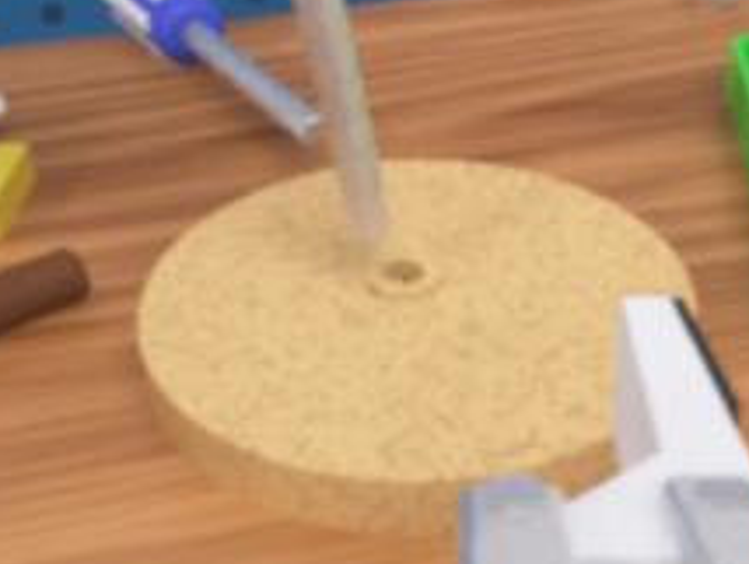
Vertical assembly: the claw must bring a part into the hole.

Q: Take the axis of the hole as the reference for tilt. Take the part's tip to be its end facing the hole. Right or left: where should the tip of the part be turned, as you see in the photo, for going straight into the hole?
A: left
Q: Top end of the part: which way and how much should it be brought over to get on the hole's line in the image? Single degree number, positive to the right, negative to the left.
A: 9°
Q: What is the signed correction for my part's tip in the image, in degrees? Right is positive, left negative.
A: -9°
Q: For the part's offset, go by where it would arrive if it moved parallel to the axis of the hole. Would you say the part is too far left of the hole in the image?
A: Yes
